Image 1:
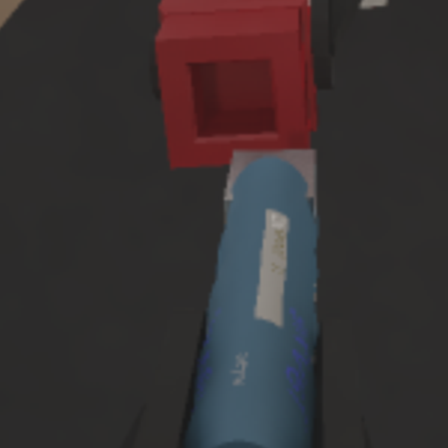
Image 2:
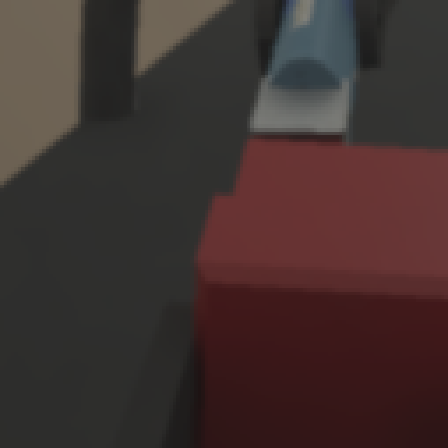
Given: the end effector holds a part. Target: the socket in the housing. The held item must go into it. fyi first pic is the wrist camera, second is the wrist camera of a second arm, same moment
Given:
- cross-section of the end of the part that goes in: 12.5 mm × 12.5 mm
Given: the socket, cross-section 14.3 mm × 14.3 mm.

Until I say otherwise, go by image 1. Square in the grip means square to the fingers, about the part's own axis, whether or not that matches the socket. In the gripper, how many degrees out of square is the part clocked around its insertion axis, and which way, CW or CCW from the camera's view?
7° CCW
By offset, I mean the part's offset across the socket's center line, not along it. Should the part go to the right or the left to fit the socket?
It should go to the left.
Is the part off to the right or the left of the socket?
It's off to the right.
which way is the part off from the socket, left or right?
right
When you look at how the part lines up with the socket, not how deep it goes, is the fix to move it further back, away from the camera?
No
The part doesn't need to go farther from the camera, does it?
No, it doesn't.
